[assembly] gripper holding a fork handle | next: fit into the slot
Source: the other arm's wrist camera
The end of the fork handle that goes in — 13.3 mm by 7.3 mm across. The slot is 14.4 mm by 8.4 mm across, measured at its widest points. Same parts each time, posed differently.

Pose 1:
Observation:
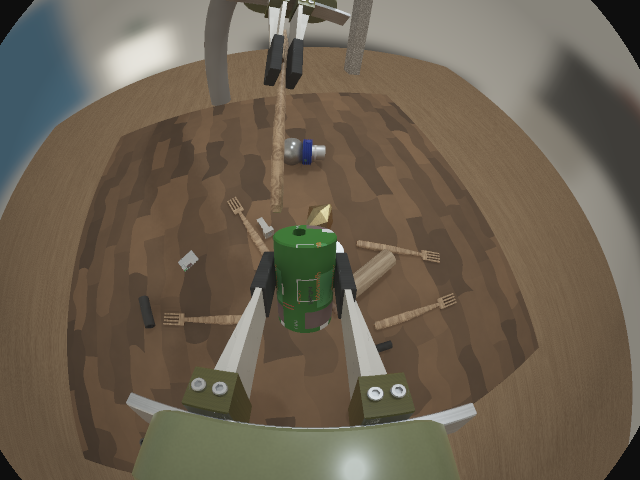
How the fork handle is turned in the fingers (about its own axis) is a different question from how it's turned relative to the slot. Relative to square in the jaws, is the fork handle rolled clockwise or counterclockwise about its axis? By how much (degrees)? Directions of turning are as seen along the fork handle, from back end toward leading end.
24° clockwise

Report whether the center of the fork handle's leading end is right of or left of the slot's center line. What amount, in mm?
14 mm left

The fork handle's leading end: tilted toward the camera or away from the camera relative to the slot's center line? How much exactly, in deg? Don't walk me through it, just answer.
20° toward

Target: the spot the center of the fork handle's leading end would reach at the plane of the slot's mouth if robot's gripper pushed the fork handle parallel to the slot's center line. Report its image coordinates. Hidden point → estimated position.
(277, 231)

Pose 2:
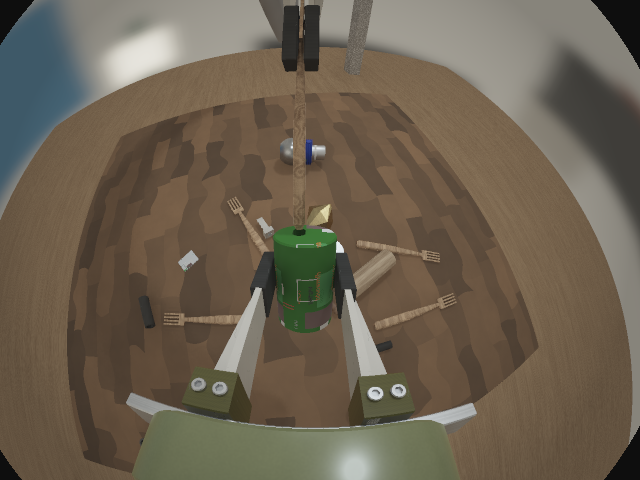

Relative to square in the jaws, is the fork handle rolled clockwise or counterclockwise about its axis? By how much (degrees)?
0°

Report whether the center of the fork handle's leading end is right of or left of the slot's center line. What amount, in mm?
0 mm

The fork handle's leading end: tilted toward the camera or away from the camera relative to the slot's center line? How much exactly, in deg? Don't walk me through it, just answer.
0°

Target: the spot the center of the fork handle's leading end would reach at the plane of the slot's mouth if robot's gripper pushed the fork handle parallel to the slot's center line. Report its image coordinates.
(299, 232)

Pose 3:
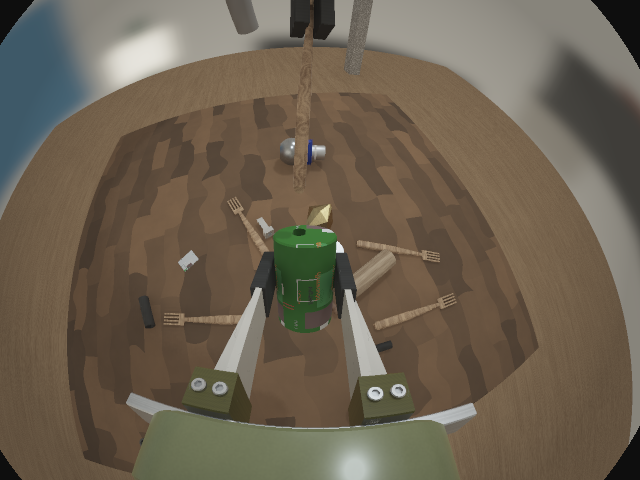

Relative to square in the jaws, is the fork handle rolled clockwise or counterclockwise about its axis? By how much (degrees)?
13° clockwise

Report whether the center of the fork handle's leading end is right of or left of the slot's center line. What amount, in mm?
0 mm

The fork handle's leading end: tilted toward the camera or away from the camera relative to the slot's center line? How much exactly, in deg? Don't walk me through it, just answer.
1° toward

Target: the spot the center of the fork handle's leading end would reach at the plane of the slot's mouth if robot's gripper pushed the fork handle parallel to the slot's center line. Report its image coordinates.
(299, 235)

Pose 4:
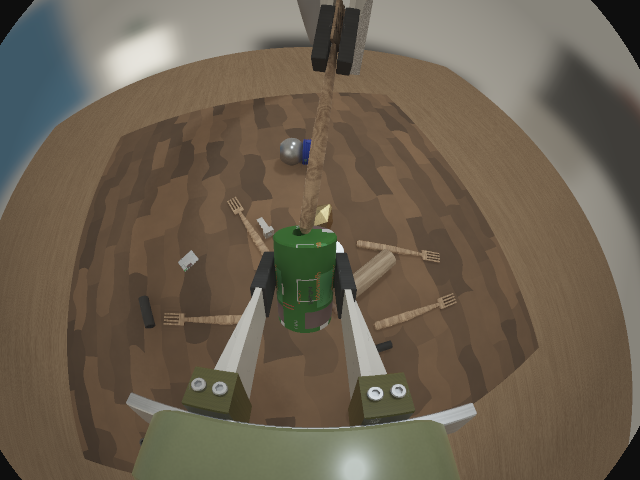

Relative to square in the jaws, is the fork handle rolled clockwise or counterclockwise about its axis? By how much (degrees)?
15° clockwise

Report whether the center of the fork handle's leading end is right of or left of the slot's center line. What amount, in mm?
4 mm right

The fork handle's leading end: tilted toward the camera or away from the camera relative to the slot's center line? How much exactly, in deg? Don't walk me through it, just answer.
1° toward

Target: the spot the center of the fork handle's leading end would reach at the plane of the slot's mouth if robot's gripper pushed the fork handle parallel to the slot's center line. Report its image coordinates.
(305, 234)

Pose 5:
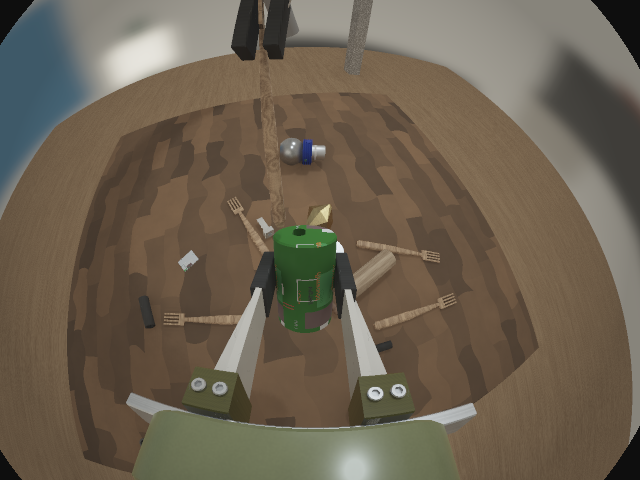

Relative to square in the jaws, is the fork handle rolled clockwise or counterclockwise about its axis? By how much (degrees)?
6° counterclockwise

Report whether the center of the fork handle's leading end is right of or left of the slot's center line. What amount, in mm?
12 mm left

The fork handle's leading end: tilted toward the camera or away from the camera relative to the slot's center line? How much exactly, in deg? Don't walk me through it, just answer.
1° away

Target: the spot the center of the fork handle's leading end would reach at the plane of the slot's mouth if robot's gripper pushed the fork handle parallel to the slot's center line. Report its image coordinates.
(280, 237)

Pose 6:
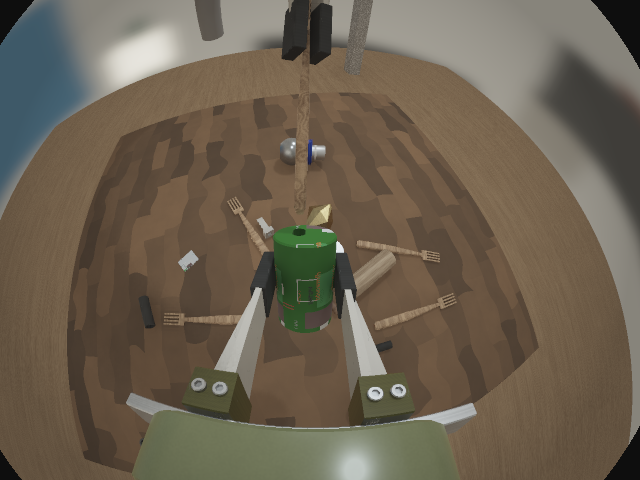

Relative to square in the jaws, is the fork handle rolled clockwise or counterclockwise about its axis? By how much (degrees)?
25° clockwise

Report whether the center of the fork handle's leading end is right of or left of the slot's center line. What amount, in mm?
1 mm right

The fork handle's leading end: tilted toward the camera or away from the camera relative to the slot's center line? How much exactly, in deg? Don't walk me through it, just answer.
1° toward

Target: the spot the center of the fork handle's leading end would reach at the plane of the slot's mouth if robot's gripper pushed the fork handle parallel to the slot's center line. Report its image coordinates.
(300, 230)
